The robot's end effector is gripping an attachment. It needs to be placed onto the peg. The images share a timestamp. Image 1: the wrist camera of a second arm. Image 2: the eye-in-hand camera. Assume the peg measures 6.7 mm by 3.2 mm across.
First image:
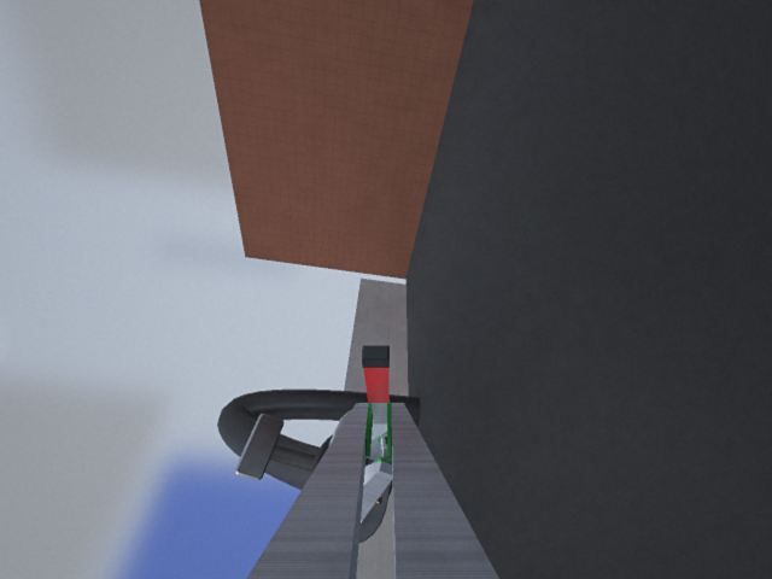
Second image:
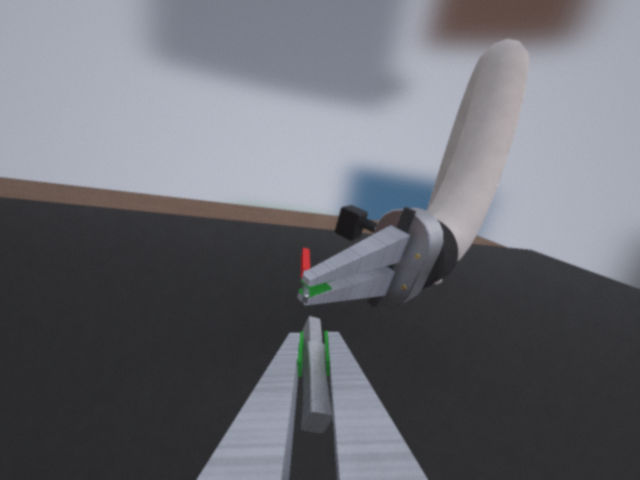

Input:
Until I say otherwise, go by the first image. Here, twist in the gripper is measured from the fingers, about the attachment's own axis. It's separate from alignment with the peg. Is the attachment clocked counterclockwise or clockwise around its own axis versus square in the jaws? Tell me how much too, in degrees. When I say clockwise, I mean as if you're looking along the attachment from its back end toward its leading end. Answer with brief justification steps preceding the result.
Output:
Across its leading end, its midline runs from (381, 441) to (402, 437)
Square in the fingers, that would run from (382, 436) to (402, 442)
So it's rolled about 23° clockwise
Final answer: 23° clockwise
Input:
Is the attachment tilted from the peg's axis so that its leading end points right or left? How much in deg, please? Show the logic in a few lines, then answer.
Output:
Leading end at (392, 439)
30 mm back along its center line: (391, 454)
If it were straight, that would be at (391, 454)
The difference has a component of 0.4 px left
At about 1.7 px/mm, that's 0.4 / 1.7 = 0.2 mm
Its back end leans asin(0.2 / 30) = 0° that way
Final answer: 0°
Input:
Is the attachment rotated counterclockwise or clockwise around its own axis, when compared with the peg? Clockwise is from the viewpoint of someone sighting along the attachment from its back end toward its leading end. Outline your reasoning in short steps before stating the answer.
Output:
Across its leading end, its midline runs from (381, 441) to (402, 437)
Matched to the peg, that would run from (381, 439) to (402, 439)
So it's rolled about 9° clockwise
Final answer: Clockwise
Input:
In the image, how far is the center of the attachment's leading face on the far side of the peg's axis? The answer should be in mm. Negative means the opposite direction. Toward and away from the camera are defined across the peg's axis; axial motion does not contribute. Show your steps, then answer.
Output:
The first image: leading end at (392, 439), peg at (380, 420)
The second image: leading end at (311, 323), peg at (305, 299)
Let g be the gap along the axis, d the offset away from the first image's camera, and s the offset to the right in the first image
s ≈ 5.5 mm
In the first image it looks 9.4 mm out along the axis: 0.31 g - 0.95 d + 0.05 s = 9.4
In the second image it looks 14.2 mm out along the axis: 0.63 g - 0.19 d + 0.75 s = 14.2
Solving: g = 14.5 mm, d = -4.9 mm
Final answer: -4.9
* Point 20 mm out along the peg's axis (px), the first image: (381, 433)
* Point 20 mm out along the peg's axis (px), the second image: (306, 322)
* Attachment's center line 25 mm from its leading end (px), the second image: (313, 358)
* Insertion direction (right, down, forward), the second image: [-0.06, -0.44, 0.90]
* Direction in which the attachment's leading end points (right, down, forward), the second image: [-0.07, -0.43, 0.90]
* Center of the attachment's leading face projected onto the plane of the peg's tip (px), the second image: (310, 307)
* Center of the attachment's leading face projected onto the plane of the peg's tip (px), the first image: (392, 430)
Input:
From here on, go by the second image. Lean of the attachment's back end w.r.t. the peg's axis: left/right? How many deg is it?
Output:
1° right
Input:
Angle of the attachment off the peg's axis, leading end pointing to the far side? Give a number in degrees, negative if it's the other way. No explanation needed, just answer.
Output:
0
